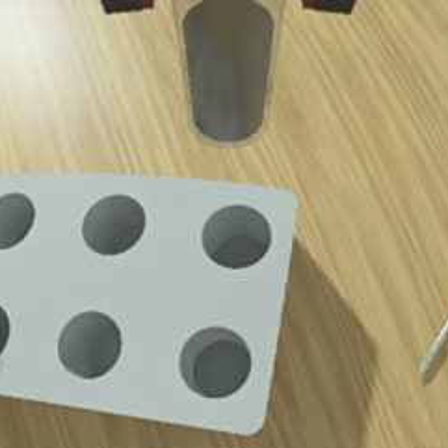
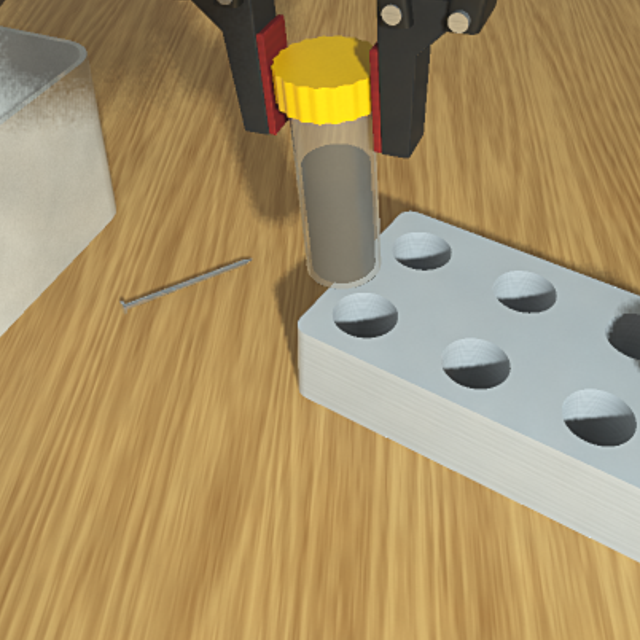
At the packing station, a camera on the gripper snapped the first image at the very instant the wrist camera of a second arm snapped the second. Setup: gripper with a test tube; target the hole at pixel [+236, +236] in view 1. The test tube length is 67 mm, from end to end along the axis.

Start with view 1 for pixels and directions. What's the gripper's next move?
Tilt the test tube's back end 5 degrees left, pivoting on its lower end. Move the test tube 3.3 mm left and 20.9 mm toward the camera. Then guide it straight in.
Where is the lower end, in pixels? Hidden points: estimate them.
x=228, y=118
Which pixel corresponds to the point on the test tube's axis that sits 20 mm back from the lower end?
x=228, y=71
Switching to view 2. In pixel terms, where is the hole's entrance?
x=365, y=314
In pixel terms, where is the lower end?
x=344, y=266
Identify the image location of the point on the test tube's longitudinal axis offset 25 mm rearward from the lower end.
x=338, y=198
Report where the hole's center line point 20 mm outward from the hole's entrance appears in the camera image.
x=367, y=271
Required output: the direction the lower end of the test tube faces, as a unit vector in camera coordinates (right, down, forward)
[0.05, 0.74, 0.67]
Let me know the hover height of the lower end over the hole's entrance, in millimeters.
38.2
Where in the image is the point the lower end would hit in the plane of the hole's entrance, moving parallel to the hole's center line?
x=341, y=354
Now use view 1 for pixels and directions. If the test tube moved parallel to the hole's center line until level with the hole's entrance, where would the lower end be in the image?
x=237, y=178
